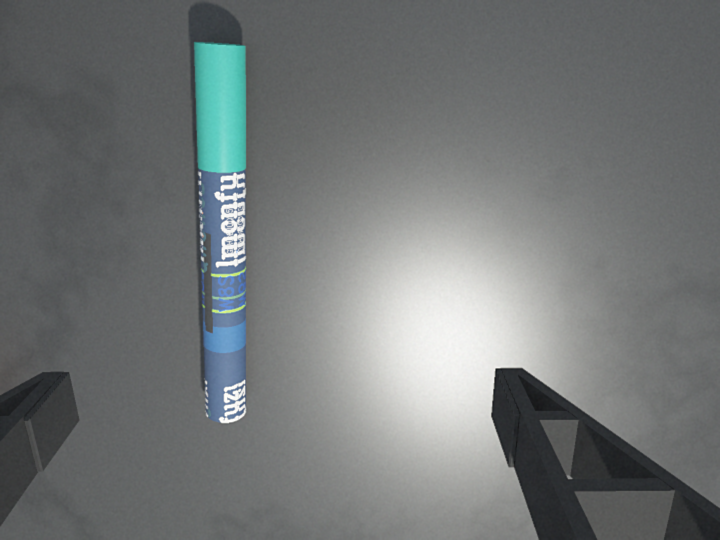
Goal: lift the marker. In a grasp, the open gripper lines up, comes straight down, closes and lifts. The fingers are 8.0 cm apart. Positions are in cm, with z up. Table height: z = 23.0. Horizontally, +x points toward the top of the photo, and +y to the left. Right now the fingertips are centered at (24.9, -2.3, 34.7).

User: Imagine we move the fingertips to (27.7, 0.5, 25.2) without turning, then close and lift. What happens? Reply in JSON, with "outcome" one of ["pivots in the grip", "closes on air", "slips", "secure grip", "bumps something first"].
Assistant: {"outcome": "closes on air"}

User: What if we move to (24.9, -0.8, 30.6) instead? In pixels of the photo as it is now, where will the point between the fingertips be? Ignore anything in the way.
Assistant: (242, 304)

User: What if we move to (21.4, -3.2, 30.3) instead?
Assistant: (339, 411)

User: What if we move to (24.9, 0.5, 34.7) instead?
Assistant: (136, 394)

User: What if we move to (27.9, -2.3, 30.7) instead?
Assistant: (297, 188)
